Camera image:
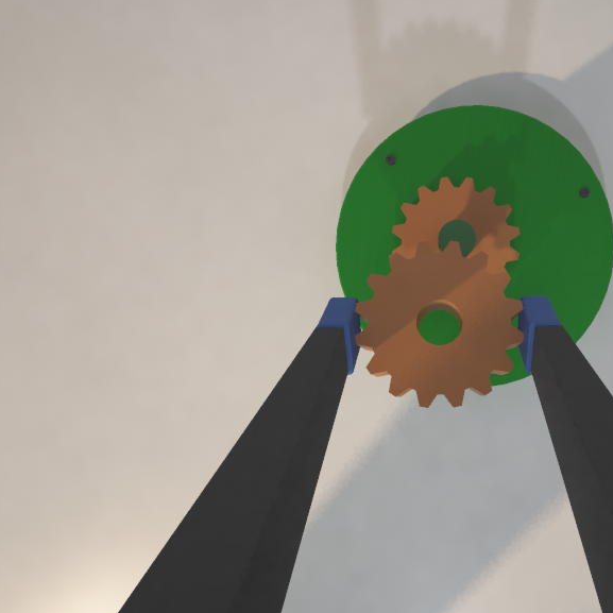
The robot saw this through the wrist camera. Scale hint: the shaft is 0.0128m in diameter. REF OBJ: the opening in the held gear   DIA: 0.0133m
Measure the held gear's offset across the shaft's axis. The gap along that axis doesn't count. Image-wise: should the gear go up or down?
Up
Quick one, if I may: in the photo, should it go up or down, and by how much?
Up, 29.3 mm
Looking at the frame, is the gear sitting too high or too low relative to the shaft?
Too low
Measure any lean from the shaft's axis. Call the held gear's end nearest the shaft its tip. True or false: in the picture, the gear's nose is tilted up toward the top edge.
False
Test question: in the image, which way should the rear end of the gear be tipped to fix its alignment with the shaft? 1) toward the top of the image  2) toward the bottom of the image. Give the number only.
2
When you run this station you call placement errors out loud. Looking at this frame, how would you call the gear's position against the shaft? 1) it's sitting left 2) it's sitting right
1
